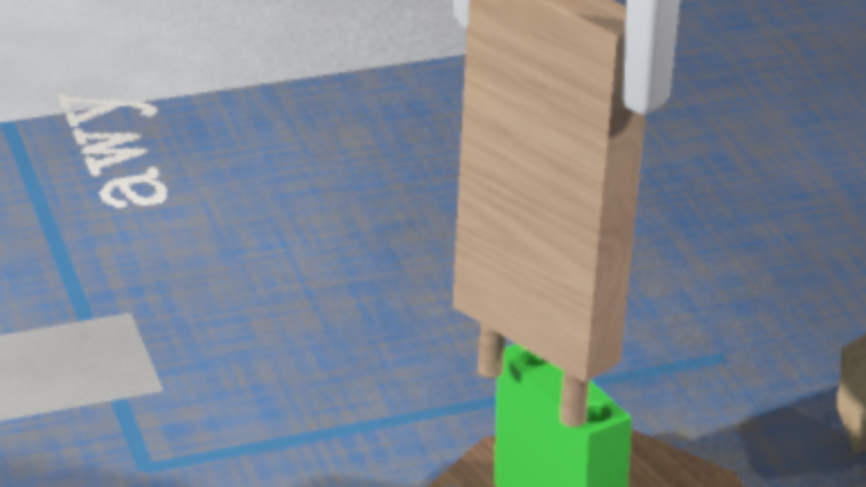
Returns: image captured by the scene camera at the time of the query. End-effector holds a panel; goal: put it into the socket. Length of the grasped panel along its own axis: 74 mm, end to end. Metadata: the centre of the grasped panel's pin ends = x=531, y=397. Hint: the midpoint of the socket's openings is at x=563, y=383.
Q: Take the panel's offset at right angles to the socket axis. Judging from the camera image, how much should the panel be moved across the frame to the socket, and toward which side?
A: 5.4 mm toward the right
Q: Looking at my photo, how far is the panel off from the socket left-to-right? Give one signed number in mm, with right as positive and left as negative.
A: -5.4 mm
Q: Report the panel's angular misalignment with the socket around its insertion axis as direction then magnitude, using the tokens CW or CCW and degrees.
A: CCW 14
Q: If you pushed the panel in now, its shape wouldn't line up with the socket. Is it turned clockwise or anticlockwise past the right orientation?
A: It's turned anticlockwise past it.
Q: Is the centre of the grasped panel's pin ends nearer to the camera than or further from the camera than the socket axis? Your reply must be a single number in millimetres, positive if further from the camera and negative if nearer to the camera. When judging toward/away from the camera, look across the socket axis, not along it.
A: -4.6
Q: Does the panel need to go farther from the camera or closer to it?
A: Farther from the camera, by 4.6 mm.
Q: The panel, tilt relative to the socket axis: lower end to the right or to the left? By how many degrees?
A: left, 2 deg
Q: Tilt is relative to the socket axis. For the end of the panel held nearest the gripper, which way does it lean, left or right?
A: right
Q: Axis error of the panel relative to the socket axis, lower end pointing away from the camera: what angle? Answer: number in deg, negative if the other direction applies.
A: -1
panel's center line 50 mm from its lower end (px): x=551, y=132
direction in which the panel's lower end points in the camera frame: [-0.09, 0.79, 0.61]
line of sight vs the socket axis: 54 deg
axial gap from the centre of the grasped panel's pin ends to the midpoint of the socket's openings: 0.3 mm
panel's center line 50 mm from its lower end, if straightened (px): x=539, y=136
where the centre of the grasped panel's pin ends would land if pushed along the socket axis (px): x=531, y=399
